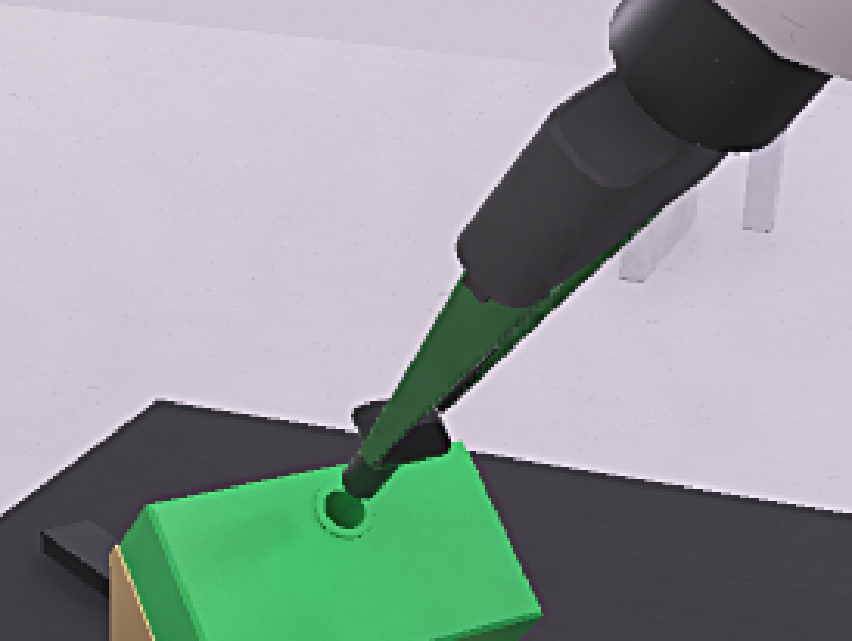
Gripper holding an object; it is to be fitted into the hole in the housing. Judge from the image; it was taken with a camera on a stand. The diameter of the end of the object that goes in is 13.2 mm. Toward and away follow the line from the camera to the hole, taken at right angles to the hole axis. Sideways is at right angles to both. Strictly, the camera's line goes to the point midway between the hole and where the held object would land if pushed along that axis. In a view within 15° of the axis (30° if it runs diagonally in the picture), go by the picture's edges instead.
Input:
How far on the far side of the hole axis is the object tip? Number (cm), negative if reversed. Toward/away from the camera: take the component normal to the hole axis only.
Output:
0.0
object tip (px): (359, 482)
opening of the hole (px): (344, 509)
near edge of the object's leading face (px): (349, 494)
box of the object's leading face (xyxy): [341, 465, 377, 499]
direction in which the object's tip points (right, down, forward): [-0.39, 0.47, 0.79]
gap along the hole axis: 1.6 cm
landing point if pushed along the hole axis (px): (341, 505)
